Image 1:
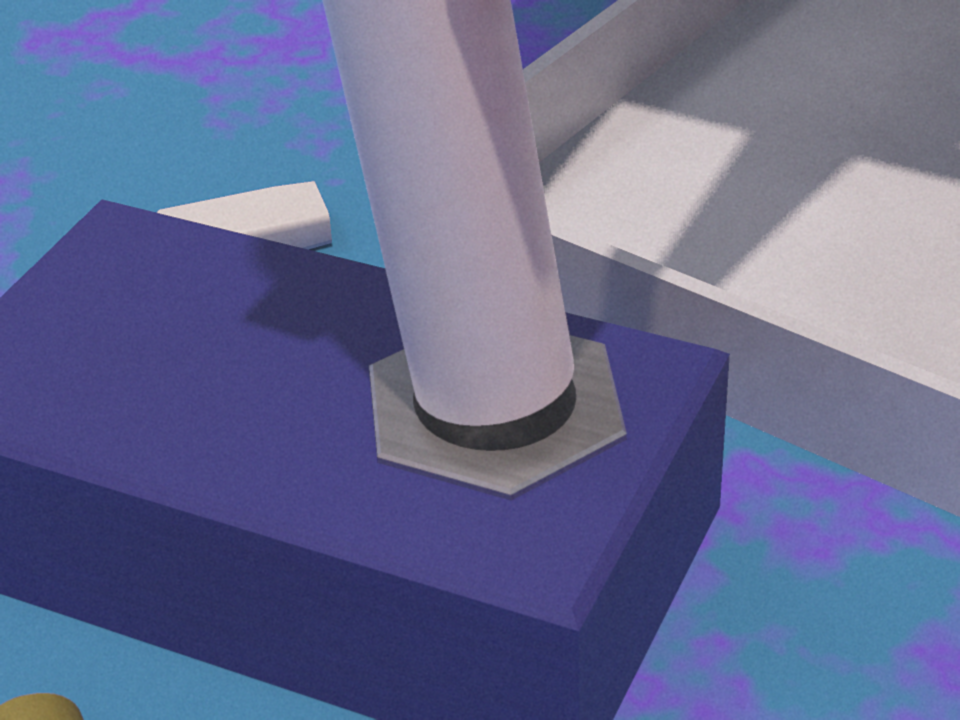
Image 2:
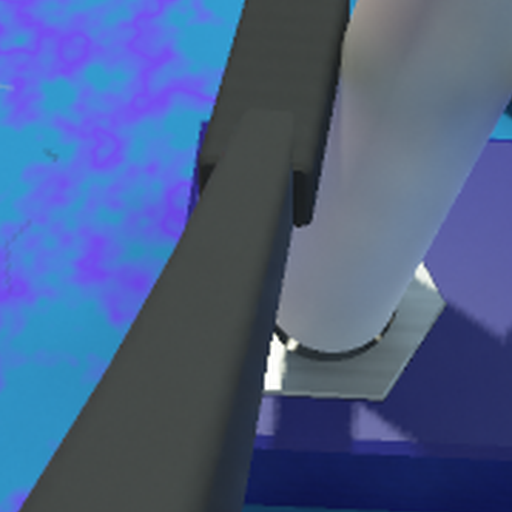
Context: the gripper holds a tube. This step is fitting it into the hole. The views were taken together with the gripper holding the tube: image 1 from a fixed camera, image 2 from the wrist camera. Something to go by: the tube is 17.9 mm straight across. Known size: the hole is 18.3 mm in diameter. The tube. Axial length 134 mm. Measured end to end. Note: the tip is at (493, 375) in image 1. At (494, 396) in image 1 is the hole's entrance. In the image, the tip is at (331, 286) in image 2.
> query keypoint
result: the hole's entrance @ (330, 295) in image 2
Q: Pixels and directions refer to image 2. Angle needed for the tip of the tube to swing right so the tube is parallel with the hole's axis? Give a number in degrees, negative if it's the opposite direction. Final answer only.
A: 9
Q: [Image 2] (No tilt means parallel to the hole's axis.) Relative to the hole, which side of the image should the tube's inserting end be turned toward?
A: Right
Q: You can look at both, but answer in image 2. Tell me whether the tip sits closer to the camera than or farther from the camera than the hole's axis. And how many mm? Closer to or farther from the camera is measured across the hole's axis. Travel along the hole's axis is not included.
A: 0 mm
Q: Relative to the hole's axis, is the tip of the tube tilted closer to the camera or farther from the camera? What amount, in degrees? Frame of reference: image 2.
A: farther, 1°
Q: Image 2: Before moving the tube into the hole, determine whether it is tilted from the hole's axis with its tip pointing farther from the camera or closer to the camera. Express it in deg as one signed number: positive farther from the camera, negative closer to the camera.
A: 1
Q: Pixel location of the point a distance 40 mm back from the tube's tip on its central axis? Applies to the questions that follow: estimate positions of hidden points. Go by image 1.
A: (426, 49)
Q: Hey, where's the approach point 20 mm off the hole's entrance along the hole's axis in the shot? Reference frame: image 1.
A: (489, 250)
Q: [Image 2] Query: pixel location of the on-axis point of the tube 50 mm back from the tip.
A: (412, 101)
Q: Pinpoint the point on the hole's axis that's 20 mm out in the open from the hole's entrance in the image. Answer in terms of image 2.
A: (333, 228)
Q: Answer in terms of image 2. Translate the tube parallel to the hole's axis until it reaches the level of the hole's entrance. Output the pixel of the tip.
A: (330, 295)
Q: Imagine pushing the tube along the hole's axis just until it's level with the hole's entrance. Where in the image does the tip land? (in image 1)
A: (494, 396)
